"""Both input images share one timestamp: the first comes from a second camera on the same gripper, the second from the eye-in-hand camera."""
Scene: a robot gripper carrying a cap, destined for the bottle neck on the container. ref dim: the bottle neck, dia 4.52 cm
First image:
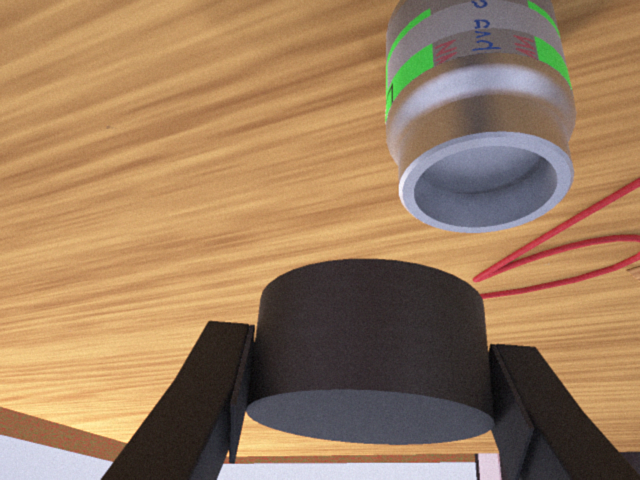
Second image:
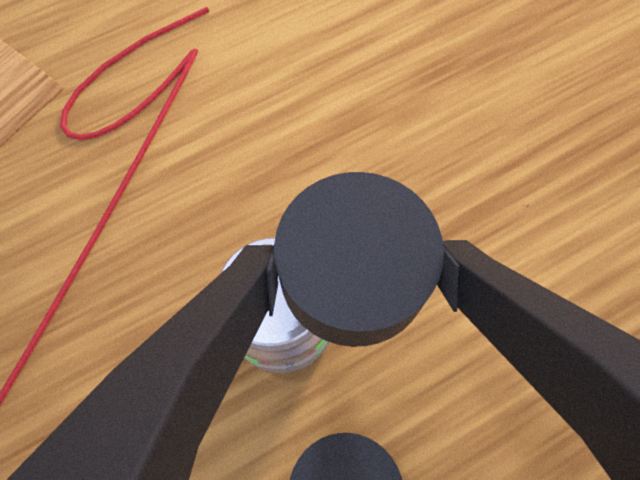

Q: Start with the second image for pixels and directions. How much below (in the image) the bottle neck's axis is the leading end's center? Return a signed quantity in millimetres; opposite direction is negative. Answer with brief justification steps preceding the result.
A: Leading end at (354, 272), bottle neck at (271, 289)
Gap along the axis ≈ 39.7 mm
Pushed straight on, it lands at (348, 301)
Its miss has a component of 12.5 px toward the bottom of the picture
Scale that way ≈ 2.43 px/mm
Offset = 12.5 / 2.43 = 5.1 mm
Final answer: 5.1
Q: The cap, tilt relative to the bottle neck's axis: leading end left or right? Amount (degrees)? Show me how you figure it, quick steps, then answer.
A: Leading end at (354, 272)
20 mm back along its center line: (357, 252)
If it were straight, that would be at (357, 253)
The difference has a component of 0.1 px right
At about 3.37 px/mm, that's 0.1 / 3.37 = 0.0 mm
Its back end leans asin(0.0 / 20) = 0° that way
Final answer: 0°
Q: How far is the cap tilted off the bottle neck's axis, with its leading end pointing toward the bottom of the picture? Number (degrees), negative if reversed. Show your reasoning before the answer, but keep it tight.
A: Leading end at (354, 272)
20 mm back along its center line: (357, 252)
If it were straight, that would be at (357, 253)
The difference has a component of 0.8 px toward the top of the picture
At about 3.19 px/mm, that's 0.8 / 3.19 = 0.3 mm
Its back end leans asin(0.3 / 20) = 1° that way, so its leading end points toward the bottom of the picture
Final answer: 1
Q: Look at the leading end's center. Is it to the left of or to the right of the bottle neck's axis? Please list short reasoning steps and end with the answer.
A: Leading end at (354, 272), bottle neck at (271, 289)
Gap along the axis ≈ 39.7 mm
Pushed straight on, it lands at (348, 301)
Its miss has a component of 77.2 px right
Scale that way ≈ 2.49 px/mm
Offset = 77.2 / 2.49 = 31.0 mm
Final answer: Right
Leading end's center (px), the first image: (369, 309)
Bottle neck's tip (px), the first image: (483, 191)
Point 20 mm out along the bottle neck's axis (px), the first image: (490, 255)
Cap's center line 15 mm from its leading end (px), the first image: (368, 375)
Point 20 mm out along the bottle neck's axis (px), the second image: (266, 275)
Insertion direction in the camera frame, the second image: [0.01, 0.34, 0.94]
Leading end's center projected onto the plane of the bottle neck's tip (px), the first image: (372, 168)
